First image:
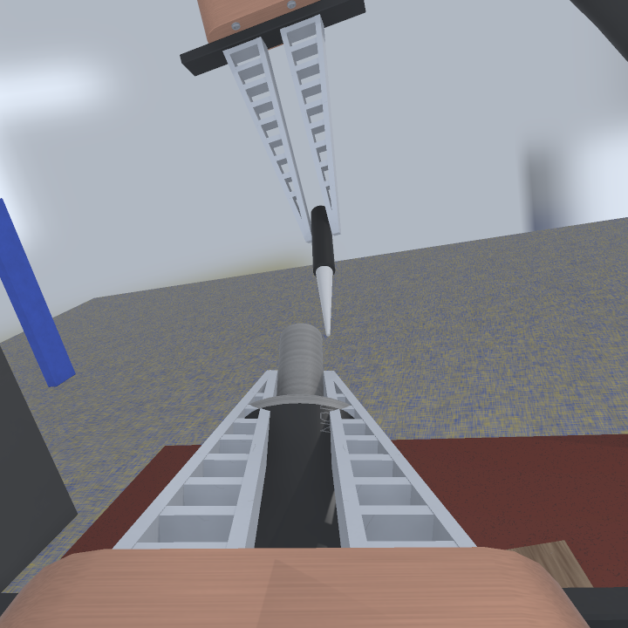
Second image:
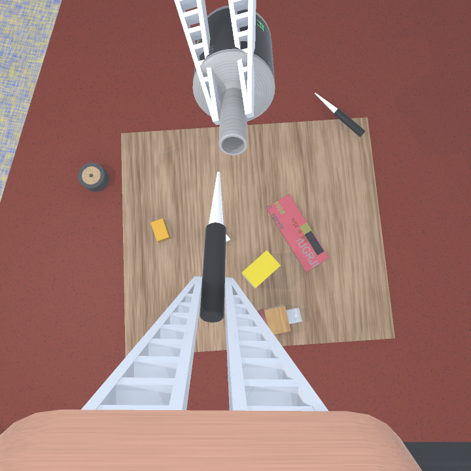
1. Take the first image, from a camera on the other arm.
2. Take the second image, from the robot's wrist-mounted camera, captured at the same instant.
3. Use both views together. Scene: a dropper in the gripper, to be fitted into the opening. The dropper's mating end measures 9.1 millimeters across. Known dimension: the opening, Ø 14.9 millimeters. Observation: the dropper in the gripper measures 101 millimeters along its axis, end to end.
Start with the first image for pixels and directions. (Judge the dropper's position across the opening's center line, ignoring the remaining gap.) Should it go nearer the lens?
Yes
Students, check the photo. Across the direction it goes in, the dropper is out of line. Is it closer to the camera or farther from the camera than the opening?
Farther
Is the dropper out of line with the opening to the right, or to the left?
right
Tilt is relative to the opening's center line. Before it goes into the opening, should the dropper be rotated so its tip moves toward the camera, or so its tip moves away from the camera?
It should be rotated so its tip moves toward the camera.
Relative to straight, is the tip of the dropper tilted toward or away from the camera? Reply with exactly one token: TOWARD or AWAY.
AWAY
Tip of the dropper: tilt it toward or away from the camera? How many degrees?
Toward, 4°
